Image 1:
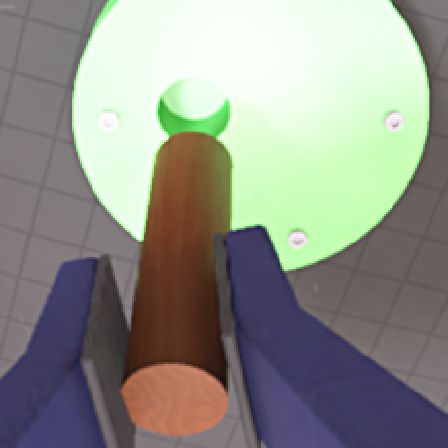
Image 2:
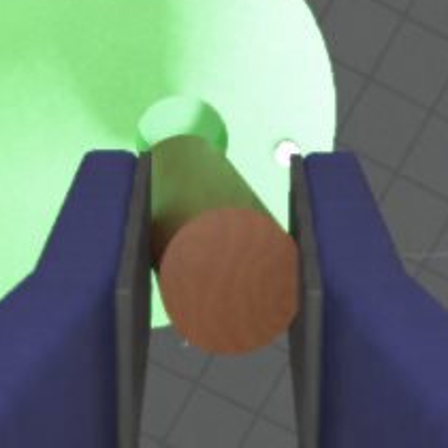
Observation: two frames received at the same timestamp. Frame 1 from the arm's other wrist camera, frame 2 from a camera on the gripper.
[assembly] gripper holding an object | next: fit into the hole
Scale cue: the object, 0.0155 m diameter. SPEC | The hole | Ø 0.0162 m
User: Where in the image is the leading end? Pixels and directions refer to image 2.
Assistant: [184, 184]
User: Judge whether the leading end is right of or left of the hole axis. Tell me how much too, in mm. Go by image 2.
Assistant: 0.1 mm right
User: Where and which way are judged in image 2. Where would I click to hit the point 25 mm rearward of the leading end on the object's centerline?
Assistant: [199, 216]
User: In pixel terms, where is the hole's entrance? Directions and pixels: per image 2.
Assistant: [181, 140]
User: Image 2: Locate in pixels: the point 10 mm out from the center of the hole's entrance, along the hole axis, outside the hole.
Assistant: [182, 158]
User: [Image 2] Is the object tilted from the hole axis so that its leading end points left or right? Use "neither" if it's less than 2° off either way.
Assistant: left
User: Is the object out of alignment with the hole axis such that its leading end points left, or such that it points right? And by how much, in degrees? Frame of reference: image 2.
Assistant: 4° left
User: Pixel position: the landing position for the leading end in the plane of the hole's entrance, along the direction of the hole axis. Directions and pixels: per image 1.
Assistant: [194, 115]
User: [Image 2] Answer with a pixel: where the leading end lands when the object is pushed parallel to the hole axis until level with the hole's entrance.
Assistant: [182, 136]
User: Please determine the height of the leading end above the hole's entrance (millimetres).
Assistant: 26.0
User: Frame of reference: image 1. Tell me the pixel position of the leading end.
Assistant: [192, 165]
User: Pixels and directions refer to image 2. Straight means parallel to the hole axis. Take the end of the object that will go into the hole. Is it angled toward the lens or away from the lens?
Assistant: Away from the lens
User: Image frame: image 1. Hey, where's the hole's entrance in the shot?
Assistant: [193, 112]
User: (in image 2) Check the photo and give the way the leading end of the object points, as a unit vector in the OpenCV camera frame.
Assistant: [-0.11, 0.04, 0.99]
